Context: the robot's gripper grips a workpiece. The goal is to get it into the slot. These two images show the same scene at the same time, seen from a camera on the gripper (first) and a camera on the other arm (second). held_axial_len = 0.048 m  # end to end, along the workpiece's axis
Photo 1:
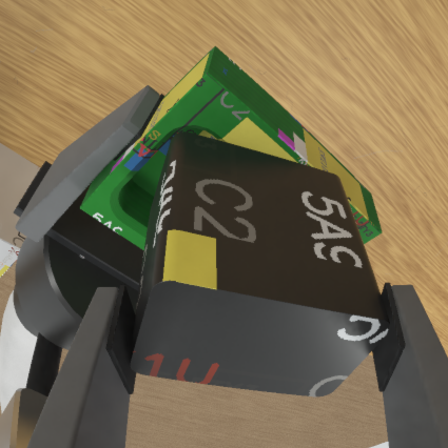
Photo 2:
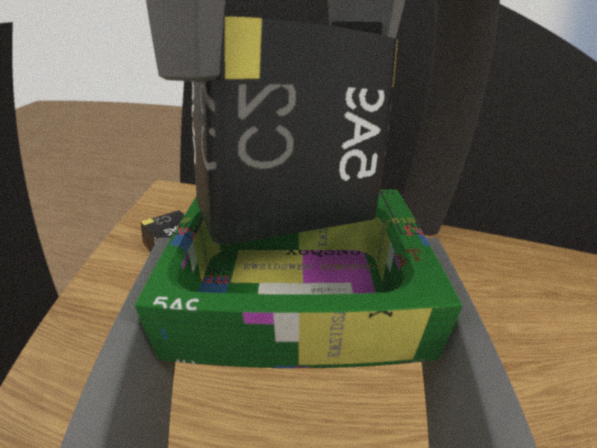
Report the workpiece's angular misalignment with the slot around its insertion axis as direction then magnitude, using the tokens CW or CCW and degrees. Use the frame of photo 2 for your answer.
CCW 25
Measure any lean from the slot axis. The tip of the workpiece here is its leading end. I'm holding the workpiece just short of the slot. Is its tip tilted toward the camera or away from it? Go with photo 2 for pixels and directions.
Toward the camera.
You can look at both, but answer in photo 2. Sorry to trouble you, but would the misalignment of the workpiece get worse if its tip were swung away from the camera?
No
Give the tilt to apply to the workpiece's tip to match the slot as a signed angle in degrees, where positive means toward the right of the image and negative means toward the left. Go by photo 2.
+3°
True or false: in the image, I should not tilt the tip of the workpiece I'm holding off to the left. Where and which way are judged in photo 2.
True
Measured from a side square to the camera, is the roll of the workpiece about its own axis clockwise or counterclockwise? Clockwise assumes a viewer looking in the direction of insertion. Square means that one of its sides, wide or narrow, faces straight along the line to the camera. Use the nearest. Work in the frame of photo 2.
counterclockwise
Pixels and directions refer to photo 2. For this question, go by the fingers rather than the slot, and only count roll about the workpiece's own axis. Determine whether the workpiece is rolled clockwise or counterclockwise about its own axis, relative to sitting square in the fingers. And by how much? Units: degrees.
clockwise, 21°
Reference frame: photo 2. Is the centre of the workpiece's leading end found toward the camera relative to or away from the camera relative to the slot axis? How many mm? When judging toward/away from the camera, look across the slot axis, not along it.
away, 12.4 mm
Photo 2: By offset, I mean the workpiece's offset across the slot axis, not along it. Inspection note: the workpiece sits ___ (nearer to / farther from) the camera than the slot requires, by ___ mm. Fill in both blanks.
Farther from, 12.4 mm
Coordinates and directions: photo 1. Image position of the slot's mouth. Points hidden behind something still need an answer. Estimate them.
(219, 221)
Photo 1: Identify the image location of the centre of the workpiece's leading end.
(244, 198)
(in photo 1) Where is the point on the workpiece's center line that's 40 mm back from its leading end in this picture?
(255, 318)
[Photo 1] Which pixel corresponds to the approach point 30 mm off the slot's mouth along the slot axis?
(210, 303)
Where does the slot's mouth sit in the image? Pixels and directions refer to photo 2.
(290, 238)
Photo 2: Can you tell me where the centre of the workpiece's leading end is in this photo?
(284, 208)
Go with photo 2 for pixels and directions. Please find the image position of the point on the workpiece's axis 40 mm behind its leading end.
(290, 61)
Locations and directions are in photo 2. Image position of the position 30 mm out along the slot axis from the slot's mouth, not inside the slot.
(289, 120)
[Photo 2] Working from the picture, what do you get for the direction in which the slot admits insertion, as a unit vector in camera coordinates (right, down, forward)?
[0.00, 0.86, 0.51]
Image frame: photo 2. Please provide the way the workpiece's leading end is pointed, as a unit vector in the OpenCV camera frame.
[-0.05, 0.89, 0.45]
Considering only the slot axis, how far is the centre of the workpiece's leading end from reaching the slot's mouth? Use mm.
2.3 mm
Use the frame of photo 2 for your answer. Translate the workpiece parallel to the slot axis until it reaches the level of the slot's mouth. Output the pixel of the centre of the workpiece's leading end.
(284, 215)
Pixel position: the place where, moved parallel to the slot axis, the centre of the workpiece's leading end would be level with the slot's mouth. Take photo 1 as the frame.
(244, 193)
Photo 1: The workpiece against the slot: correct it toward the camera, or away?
away
